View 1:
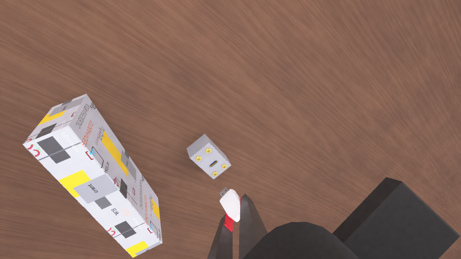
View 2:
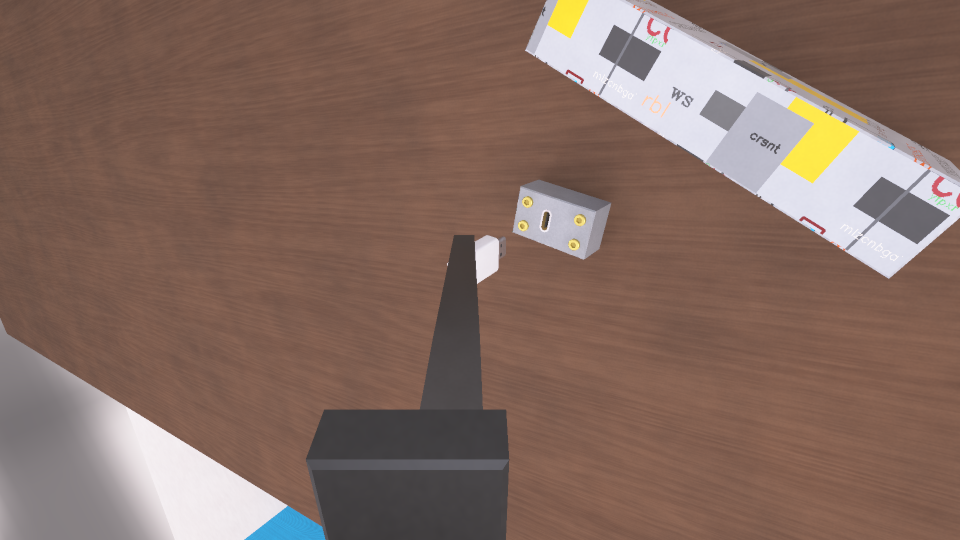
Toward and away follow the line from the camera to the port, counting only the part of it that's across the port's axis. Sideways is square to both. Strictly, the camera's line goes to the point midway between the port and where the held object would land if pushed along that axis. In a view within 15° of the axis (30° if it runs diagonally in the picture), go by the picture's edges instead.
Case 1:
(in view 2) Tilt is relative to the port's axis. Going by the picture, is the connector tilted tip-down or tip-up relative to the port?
tip-up

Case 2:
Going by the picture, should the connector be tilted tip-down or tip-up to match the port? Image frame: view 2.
tip-down

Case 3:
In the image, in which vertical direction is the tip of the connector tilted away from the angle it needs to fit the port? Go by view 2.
Up

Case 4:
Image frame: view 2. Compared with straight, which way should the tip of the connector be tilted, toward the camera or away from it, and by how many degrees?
Away from the camera, 6°

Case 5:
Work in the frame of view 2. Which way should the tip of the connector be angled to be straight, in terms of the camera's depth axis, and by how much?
Away from the camera, 6°

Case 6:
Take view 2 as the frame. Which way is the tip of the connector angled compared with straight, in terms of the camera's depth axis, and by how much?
Toward the camera, 6°

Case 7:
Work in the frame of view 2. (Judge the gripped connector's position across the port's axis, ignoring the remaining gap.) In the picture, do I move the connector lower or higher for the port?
Move it higher in the picture.

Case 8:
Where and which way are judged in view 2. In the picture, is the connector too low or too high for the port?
It's too low in the picture.

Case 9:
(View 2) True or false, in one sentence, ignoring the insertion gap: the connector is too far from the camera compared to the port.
False, it is not too far from the camera.
